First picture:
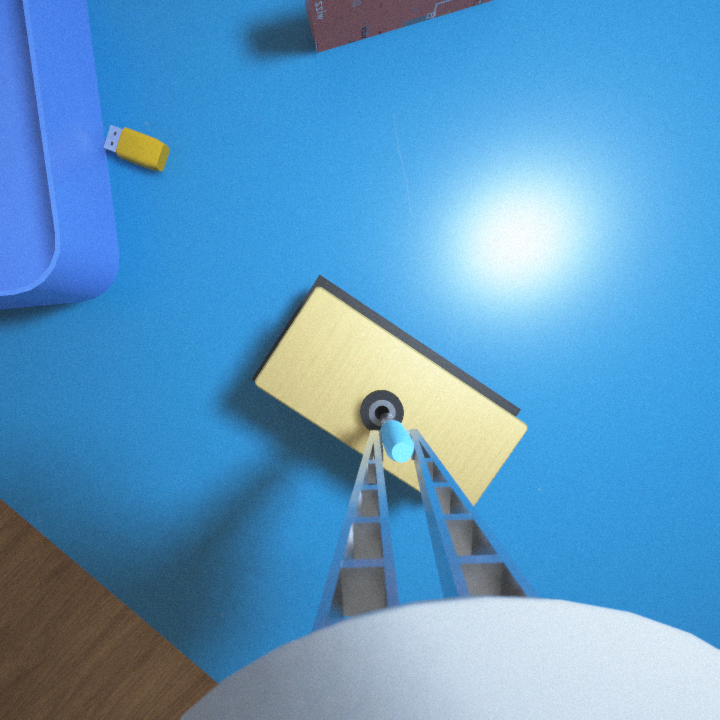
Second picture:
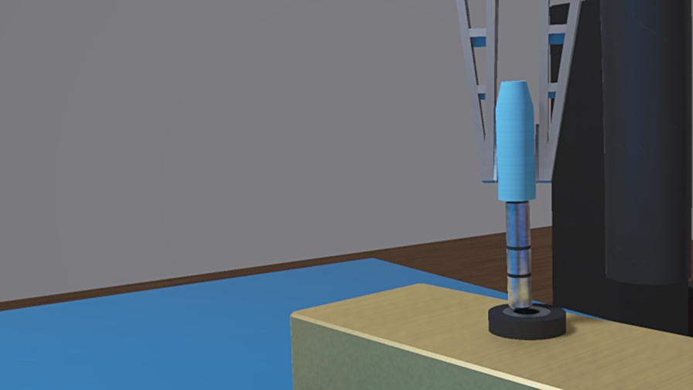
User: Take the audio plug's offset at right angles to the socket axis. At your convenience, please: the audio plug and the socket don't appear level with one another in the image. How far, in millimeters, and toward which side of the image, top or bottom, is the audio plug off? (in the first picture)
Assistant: Toward the bottom, 2.9 mm
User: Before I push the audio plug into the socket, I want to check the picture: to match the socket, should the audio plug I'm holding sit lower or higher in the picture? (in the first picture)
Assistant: higher
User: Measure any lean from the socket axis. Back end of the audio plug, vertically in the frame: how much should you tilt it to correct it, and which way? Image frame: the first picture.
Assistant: 1.9°, down
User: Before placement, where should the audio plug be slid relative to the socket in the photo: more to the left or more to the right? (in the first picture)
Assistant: It should be slid more to the left.
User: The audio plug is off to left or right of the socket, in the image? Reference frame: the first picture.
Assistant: Right
